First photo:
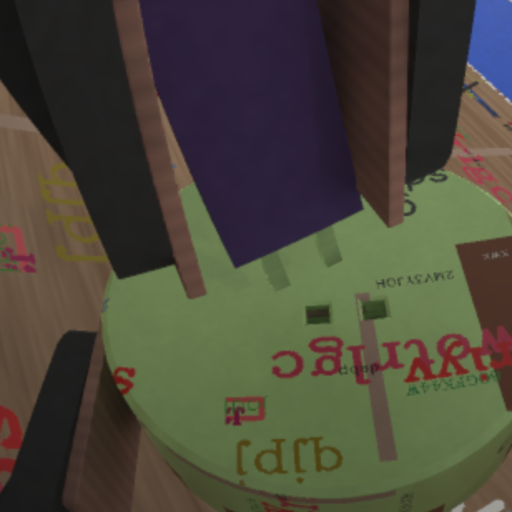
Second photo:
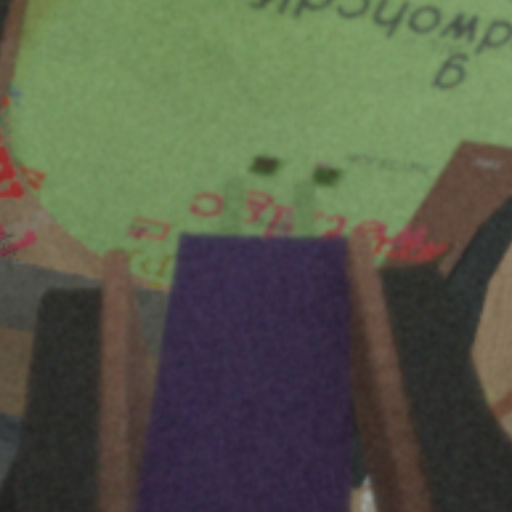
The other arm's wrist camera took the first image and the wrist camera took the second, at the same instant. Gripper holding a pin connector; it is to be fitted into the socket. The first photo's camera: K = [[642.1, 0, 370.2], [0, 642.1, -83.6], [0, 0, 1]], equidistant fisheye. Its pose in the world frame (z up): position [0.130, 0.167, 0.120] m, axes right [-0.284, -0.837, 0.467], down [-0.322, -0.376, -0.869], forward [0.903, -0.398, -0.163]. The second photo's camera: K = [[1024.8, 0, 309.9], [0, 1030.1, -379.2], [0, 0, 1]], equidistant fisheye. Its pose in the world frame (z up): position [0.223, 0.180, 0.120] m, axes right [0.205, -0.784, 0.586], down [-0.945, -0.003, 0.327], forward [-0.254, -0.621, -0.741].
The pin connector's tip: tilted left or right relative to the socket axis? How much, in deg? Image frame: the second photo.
Right, 8°
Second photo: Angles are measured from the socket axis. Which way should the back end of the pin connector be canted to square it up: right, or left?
It should be canted right.
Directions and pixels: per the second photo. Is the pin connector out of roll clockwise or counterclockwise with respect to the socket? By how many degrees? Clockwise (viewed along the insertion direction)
Counterclockwise, 22°
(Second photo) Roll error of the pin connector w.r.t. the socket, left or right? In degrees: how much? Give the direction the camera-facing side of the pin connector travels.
Left, 22°
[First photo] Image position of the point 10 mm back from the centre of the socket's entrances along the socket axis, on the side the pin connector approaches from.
[341, 240]
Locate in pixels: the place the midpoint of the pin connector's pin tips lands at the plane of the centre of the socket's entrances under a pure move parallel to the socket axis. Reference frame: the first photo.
[308, 296]
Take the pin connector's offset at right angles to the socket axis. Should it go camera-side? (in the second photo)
No.
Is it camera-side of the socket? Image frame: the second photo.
Yes.
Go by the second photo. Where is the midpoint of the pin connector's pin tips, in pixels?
[271, 186]
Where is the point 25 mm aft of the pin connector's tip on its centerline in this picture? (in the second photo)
[249, 480]
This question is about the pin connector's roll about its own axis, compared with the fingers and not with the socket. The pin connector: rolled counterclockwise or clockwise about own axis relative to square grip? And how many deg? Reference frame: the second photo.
0°
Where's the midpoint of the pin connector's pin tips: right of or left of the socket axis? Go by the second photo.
Left
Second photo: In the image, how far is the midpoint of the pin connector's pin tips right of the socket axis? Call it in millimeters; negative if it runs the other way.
-2.0
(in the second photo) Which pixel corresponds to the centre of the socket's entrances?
[296, 174]
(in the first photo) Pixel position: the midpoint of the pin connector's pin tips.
[305, 271]
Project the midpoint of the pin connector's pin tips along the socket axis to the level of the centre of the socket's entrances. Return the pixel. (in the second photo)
[266, 150]
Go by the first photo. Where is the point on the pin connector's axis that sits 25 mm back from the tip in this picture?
[227, 39]
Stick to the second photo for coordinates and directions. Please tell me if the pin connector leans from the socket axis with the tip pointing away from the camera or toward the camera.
Away
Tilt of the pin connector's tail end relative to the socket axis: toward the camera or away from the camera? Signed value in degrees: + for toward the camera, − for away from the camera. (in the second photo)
2
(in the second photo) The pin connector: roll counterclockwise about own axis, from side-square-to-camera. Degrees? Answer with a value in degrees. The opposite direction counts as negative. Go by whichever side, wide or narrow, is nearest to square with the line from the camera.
5
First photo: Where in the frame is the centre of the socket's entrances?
[345, 310]
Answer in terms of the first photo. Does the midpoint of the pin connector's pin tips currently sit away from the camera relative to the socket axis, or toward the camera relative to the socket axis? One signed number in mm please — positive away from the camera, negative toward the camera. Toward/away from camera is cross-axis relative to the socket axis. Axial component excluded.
2.0
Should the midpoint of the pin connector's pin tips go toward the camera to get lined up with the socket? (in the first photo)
Yes
